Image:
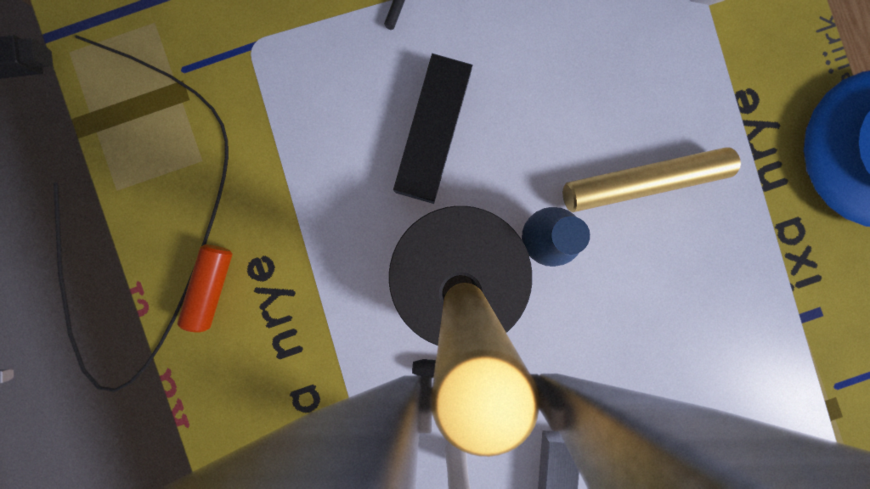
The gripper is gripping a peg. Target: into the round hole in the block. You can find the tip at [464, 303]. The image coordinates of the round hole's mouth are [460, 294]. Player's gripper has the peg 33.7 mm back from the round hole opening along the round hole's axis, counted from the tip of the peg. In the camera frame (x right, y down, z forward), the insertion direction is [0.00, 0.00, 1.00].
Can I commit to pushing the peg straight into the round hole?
No. Tilt the peg's rear end 3° right, pivoting on its tip. Then guide it straight in.
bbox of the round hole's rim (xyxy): [442, 275, 479, 312]
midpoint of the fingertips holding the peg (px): [479, 383]
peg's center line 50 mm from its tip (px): [469, 327]
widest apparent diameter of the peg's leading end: 37 px
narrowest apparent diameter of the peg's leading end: 36 px
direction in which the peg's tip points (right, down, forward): [0.05, -0.01, 1.00]
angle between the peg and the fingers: 3°
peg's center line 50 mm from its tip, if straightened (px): [475, 325]
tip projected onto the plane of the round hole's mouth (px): [460, 294]
